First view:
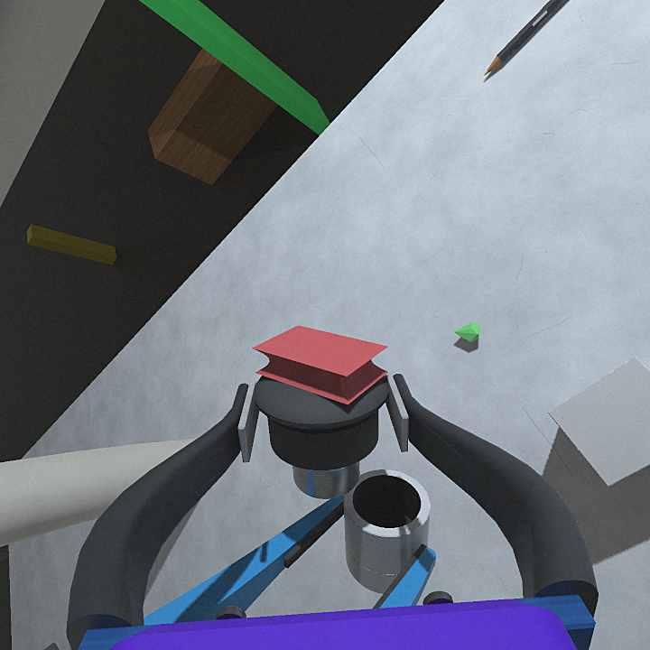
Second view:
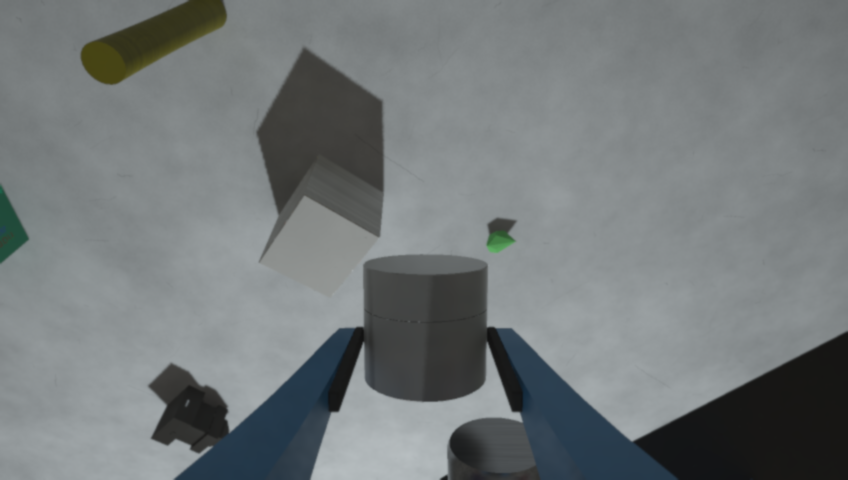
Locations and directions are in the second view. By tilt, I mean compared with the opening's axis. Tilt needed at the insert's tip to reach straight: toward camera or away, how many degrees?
Away, 2°
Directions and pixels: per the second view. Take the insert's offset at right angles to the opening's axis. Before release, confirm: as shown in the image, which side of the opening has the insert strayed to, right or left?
Right
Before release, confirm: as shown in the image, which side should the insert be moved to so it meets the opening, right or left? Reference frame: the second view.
Left
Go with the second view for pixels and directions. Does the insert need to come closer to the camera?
No.
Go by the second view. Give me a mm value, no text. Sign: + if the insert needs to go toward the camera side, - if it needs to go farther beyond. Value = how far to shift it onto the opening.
-13.8
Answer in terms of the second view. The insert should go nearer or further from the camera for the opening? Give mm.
Further, 13.8 mm.
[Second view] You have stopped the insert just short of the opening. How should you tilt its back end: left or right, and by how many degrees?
Left, 2°
